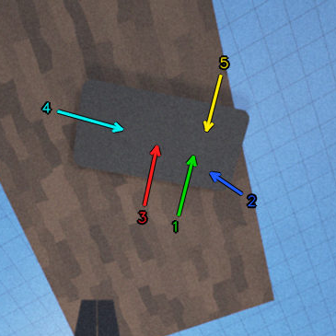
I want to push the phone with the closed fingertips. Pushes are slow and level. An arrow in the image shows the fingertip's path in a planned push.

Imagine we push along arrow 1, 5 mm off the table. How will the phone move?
It slides, and turns counterclockwise by about 20° (seen from above).
